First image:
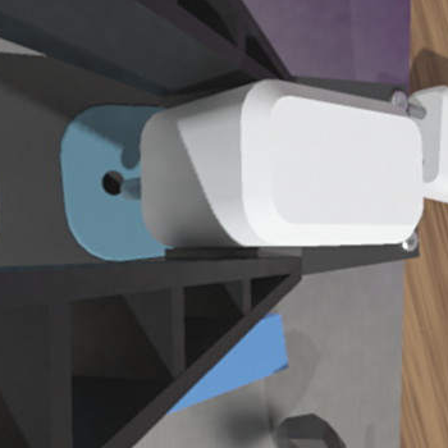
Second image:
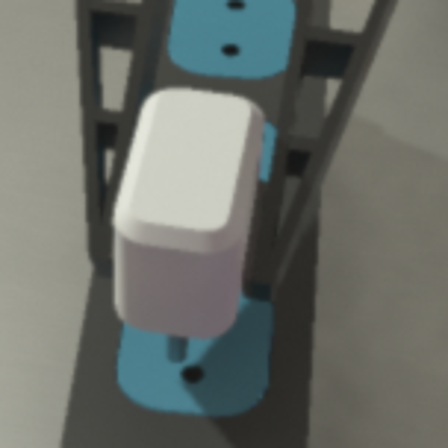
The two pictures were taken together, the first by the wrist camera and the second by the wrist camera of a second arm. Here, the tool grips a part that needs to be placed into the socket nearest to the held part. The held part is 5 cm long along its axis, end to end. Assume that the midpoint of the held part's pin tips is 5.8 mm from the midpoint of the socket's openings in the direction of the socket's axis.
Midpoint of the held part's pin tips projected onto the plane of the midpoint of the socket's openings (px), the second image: [183, 338]
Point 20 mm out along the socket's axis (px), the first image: [206, 172]
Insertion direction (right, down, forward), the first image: [-0.62, 0.02, 0.78]
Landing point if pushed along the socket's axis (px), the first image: [155, 194]
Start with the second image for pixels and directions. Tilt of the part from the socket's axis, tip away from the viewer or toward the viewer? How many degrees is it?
Away, 4°
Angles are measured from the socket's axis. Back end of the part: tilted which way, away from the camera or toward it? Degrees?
Toward the camera, 4°
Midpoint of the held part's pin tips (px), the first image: [169, 192]
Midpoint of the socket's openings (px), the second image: [196, 339]
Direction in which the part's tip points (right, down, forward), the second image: [-0.02, 0.59, 0.81]
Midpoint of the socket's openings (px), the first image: [154, 181]
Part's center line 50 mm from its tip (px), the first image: [353, 166]
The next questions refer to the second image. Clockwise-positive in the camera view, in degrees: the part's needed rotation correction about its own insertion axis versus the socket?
-5°
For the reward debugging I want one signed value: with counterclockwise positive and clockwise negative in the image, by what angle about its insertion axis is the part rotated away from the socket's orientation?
-5°
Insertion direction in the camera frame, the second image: [-0.03, 0.64, 0.77]
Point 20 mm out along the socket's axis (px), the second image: [200, 277]
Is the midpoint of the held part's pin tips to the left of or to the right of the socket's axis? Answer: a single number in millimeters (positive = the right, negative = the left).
-2.7
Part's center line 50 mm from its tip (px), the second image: [191, 158]
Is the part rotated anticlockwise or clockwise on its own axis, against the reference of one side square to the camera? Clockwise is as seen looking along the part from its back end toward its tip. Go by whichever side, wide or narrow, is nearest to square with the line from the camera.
Clockwise
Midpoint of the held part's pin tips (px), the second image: [184, 321]
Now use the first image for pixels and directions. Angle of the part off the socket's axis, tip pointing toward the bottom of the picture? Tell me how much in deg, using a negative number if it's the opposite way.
-1
